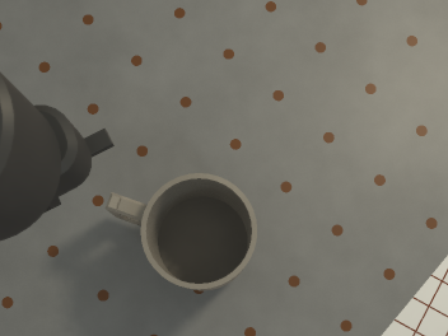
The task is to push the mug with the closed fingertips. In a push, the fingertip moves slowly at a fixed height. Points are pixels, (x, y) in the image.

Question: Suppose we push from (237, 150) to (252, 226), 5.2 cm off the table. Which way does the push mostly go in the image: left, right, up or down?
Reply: down

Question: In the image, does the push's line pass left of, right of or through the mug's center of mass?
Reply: Right of it

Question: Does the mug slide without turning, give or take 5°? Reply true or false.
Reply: false
